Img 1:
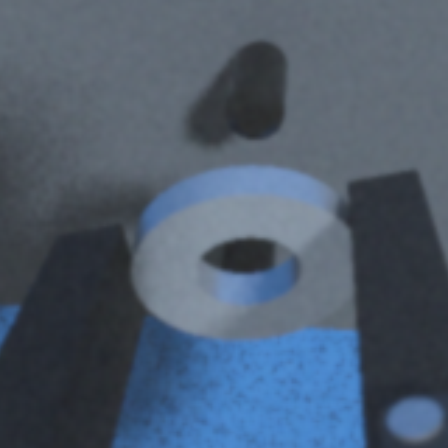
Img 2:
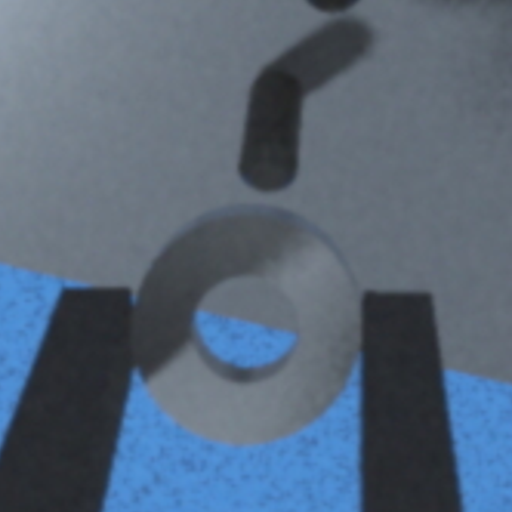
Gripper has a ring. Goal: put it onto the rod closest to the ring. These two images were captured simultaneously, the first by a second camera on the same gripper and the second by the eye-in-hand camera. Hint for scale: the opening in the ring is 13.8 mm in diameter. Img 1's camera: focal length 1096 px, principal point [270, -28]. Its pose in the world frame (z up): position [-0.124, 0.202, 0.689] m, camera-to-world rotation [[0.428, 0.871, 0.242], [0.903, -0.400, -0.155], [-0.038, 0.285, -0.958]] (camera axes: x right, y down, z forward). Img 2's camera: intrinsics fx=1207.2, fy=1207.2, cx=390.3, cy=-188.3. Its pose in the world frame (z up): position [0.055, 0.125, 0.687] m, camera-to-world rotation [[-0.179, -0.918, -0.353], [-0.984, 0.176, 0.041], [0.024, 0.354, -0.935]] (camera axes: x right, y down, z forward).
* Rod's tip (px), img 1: [254, 118]
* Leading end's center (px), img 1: [246, 241]
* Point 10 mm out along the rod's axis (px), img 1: [250, 145]
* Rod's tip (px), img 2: [267, 176]
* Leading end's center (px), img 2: [249, 314]
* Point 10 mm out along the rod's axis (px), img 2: [262, 218]
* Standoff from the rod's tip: 32.8 mm
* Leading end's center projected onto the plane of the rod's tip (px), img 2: [267, 160]
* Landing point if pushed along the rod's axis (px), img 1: [258, 135]
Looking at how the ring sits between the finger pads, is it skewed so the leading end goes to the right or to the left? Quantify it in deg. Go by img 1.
1° left
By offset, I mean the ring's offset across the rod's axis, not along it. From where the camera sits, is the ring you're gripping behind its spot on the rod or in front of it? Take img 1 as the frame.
Behind
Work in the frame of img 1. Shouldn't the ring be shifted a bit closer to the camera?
Yes
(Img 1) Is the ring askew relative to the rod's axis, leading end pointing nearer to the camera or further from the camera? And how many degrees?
20° nearer
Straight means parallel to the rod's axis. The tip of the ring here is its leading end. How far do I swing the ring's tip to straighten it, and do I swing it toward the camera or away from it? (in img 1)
20°, away from the camera
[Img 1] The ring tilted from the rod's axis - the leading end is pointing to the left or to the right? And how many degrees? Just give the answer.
7° left
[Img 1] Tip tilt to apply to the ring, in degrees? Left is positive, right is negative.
-7°
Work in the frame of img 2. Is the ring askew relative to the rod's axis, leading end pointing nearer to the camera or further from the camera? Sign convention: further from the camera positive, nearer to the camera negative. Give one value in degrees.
21
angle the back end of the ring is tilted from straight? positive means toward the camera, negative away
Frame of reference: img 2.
+21°
